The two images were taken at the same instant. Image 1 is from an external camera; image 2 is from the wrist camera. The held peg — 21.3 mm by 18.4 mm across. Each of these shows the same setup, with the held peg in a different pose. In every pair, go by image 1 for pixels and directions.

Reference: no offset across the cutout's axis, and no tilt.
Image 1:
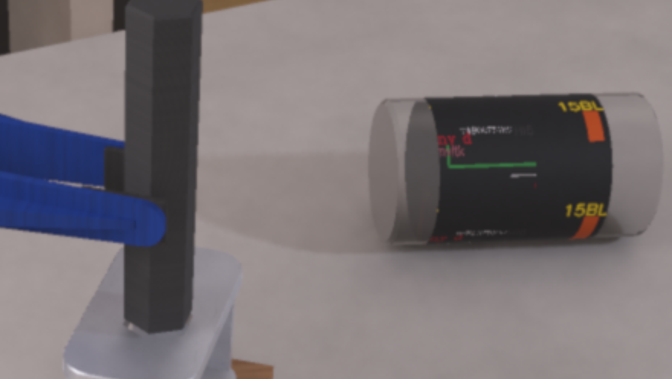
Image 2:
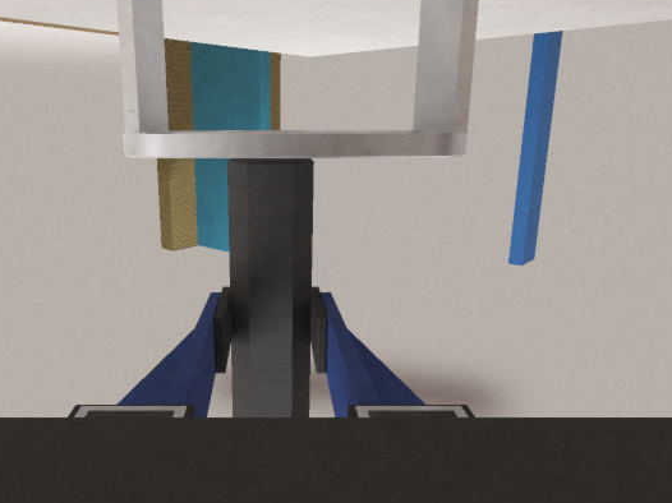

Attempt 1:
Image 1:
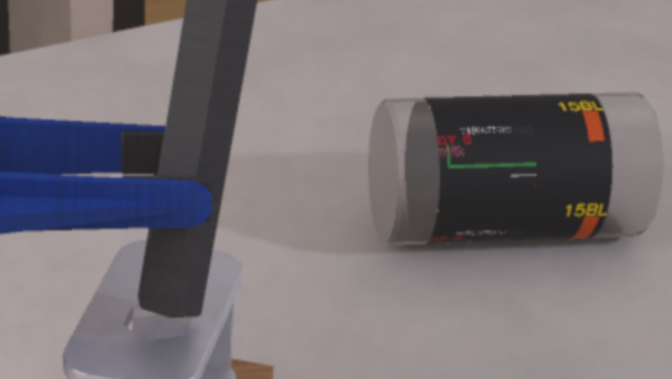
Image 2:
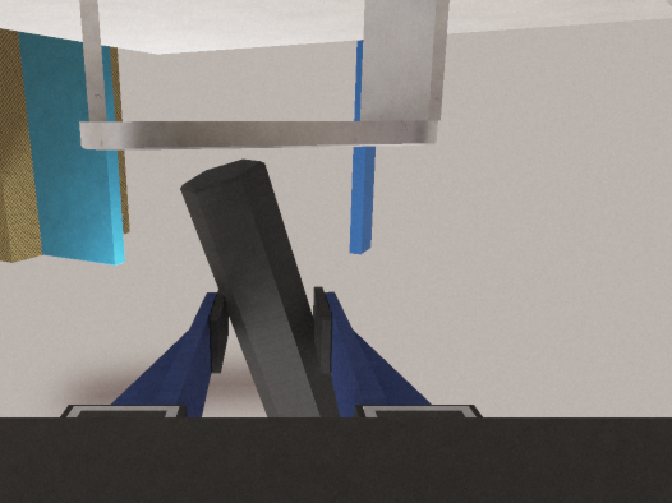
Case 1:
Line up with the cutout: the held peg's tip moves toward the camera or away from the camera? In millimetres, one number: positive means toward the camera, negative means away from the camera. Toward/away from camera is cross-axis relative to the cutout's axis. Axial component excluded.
-3.2

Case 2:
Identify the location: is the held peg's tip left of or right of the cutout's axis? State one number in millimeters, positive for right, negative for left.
3.1

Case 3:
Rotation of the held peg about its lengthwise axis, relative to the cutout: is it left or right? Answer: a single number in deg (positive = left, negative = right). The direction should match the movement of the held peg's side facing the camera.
-18
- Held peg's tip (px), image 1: (168, 307)
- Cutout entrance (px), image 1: (158, 319)
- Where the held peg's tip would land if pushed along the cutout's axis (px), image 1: (168, 326)
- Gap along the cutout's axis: 6.8 mm

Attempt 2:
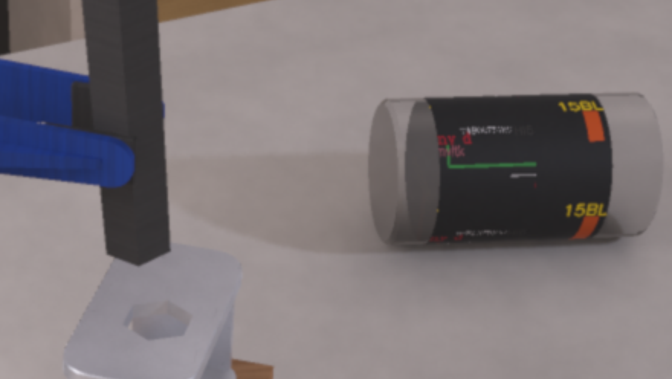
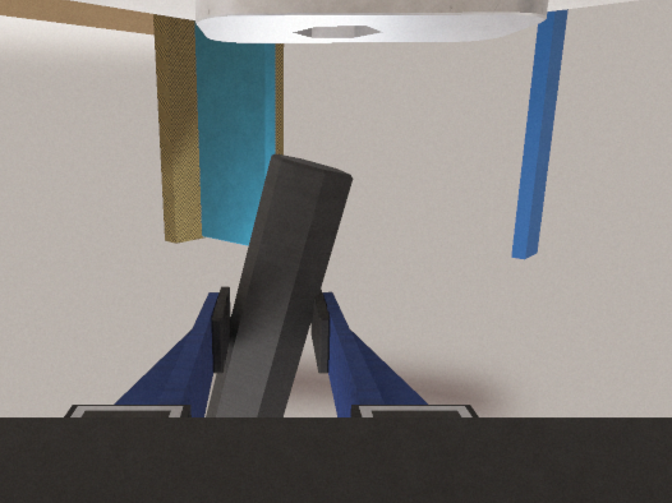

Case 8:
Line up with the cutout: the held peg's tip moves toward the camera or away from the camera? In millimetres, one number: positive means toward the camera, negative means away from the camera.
-4.3

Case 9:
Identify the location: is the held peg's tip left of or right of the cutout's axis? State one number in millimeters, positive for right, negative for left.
-6.2

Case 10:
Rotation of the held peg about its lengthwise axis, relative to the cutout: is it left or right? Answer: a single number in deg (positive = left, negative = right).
-17
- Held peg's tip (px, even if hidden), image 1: (138, 241)
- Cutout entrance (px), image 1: (158, 319)
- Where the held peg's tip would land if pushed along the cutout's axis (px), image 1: (137, 327)
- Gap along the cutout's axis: 30.5 mm

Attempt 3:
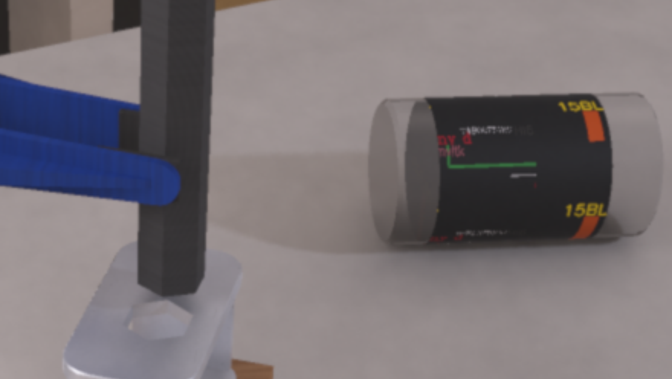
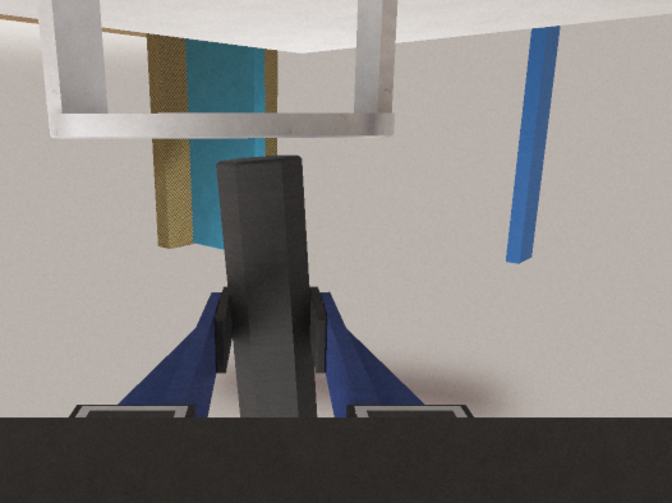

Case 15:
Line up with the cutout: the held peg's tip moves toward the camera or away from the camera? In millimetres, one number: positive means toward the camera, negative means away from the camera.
12.4

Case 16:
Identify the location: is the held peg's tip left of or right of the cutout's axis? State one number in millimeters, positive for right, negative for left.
3.7

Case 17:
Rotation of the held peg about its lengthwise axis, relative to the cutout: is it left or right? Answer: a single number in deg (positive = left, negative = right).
0
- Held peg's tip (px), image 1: (171, 281)
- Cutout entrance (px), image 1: (158, 319)
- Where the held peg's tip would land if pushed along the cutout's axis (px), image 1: (170, 296)
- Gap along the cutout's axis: 5.5 mm
